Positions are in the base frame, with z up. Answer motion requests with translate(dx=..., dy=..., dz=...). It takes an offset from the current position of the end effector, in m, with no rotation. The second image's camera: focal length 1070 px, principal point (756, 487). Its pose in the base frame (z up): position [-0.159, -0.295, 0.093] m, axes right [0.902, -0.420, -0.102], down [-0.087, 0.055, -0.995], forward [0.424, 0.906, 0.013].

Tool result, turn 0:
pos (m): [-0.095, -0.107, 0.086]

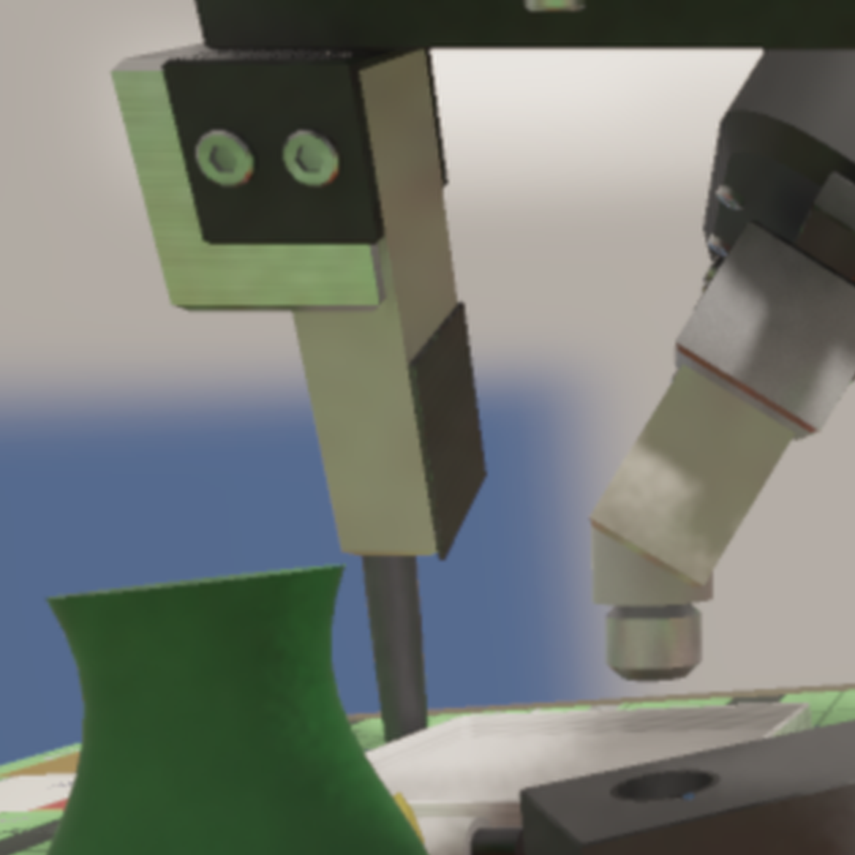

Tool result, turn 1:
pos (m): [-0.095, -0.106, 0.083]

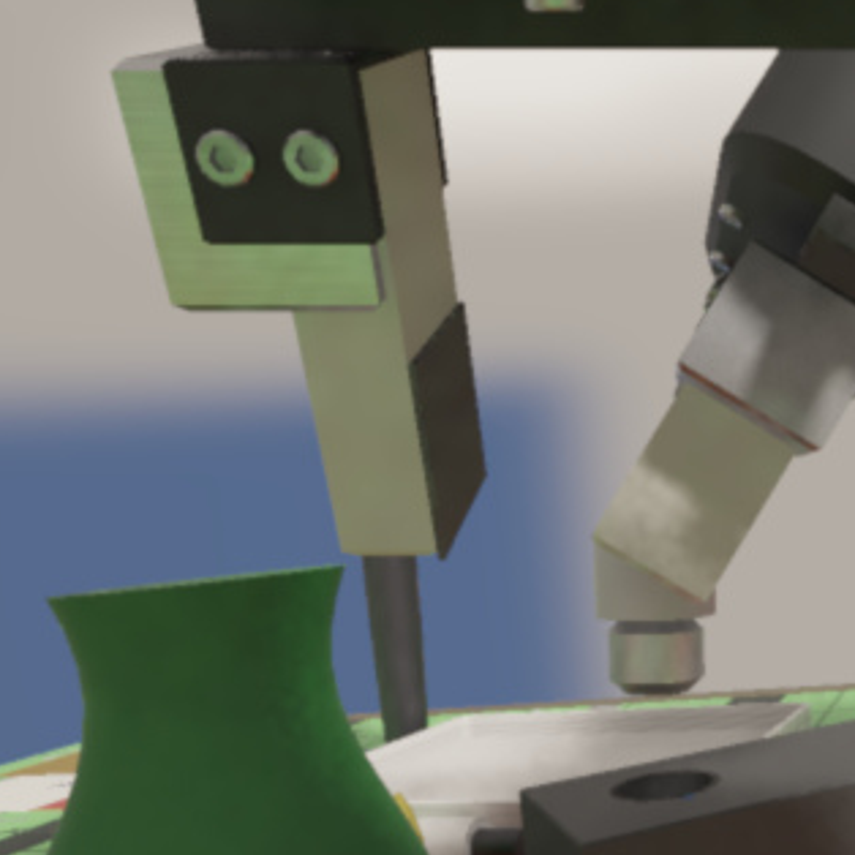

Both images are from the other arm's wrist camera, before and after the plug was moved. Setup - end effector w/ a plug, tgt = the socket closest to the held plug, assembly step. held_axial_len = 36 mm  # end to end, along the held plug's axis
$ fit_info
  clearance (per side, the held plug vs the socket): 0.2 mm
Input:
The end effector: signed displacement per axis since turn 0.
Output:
[0.000, 0.001, -0.003]
